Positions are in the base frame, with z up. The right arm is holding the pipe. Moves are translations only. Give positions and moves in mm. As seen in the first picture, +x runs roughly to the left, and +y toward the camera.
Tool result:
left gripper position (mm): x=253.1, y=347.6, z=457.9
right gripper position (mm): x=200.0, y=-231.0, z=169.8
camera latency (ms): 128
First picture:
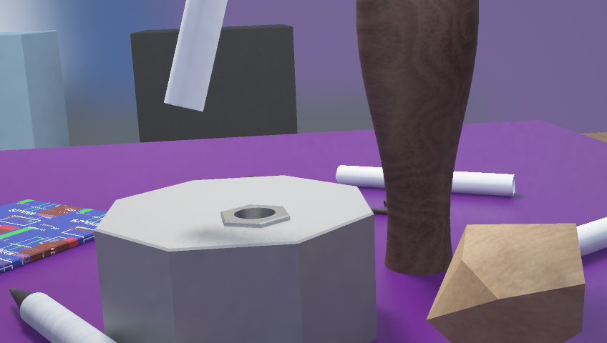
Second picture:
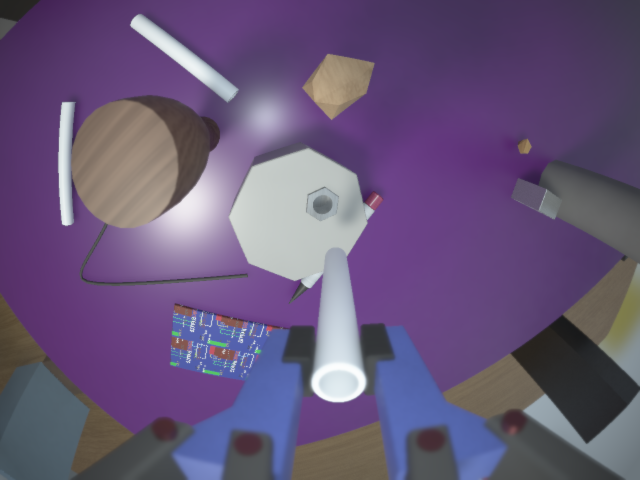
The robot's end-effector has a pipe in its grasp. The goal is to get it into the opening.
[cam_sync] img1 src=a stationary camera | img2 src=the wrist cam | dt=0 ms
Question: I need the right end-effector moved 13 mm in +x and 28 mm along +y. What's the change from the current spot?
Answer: x=13.0, y=28.0, z=0.0
